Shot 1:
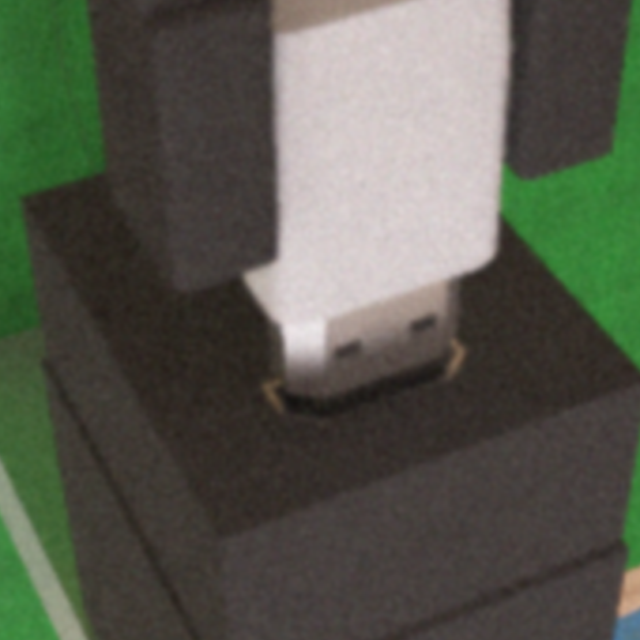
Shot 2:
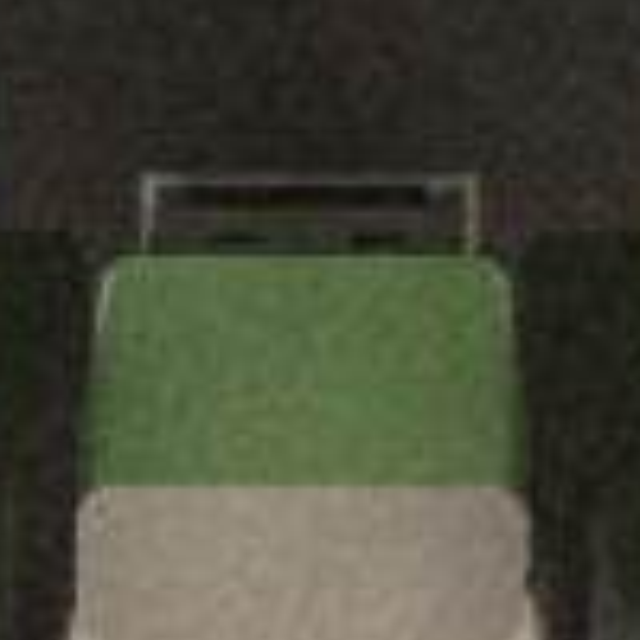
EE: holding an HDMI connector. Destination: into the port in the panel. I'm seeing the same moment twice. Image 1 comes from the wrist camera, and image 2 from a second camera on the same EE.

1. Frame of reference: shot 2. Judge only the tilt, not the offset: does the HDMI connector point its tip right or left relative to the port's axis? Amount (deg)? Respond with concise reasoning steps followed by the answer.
Tip at (307, 252)
30 mm back along its center line: (302, 539)
If it were straight, that would be at (305, 540)
The difference has a component of 3.1 px left
At about 27.1 px/mm, that's 3.1 / 27.1 = 0.1 mm
Its tail end leans asin(0.1 / 30) = 0° that way
Answer: 0°
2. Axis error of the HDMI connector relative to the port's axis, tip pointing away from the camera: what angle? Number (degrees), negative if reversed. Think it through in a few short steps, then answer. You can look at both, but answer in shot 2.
If it were straight, the HDMI connector would be seen about 21° from end-on
It's seen about 21° from end-on
Its tail end leans 21 - 21 = 0°
Answer: 0
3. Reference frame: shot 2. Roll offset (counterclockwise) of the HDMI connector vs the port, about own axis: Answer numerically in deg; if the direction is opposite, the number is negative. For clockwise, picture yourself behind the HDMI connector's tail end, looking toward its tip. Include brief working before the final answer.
Across its tip, its midline runs from (153, 252) to (461, 253)
Matched to the port, that would run from (153, 252) to (461, 253)
So it's rolled about 0°
Answer: 0
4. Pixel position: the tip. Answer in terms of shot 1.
(370, 360)
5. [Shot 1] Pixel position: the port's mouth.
(370, 377)
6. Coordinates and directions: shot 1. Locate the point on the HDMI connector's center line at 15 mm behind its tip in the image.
(371, 201)
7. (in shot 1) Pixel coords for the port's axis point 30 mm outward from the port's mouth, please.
(374, 38)
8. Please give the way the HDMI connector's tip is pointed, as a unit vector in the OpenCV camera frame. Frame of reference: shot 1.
[0.02, 0.72, 0.70]
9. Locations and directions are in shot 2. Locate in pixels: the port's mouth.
(309, 234)
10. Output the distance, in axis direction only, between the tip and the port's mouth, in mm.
2.0
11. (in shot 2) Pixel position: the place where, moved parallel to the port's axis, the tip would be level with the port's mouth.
(307, 237)
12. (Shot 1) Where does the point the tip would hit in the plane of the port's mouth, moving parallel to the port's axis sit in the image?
(370, 379)
